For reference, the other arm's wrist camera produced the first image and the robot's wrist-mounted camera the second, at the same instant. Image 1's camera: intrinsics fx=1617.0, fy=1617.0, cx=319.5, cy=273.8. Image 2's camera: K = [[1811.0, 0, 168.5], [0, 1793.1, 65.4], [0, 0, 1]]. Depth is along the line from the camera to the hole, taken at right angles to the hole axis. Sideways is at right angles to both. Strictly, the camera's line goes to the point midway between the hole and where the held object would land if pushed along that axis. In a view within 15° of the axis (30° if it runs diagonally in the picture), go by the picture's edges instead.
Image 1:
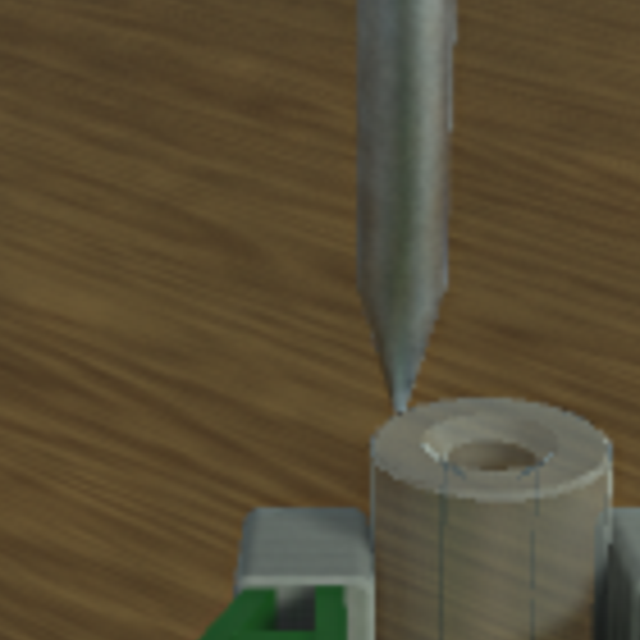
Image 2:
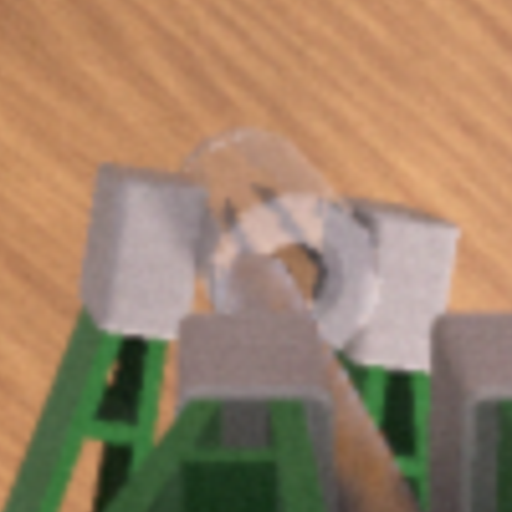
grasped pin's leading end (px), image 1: (399, 408)
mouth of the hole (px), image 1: (490, 441)
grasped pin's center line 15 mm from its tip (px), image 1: (402, 189)
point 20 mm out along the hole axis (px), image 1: (497, 139)
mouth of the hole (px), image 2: (296, 279)
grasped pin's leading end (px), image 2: (240, 253)
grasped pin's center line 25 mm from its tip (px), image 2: (291, 356)
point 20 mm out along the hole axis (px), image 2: (342, 351)
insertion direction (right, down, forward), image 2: [-0.11, -0.17, 0.98]
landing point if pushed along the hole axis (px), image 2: (237, 249)
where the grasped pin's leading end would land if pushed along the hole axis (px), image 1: (399, 429)
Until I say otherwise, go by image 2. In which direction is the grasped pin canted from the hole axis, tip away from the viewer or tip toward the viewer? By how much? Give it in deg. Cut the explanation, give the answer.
2 degrees toward
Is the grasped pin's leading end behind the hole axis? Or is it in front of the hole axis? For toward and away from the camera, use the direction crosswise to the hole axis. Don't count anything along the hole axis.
in front
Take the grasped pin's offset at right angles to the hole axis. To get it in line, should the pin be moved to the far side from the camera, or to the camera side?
To the far side from the camera, 5.3 mm.
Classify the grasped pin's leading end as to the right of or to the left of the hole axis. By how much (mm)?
3.1 mm left
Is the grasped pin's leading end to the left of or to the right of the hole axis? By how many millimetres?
3.1 mm left
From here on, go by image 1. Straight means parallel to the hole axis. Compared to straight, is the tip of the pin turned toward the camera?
No
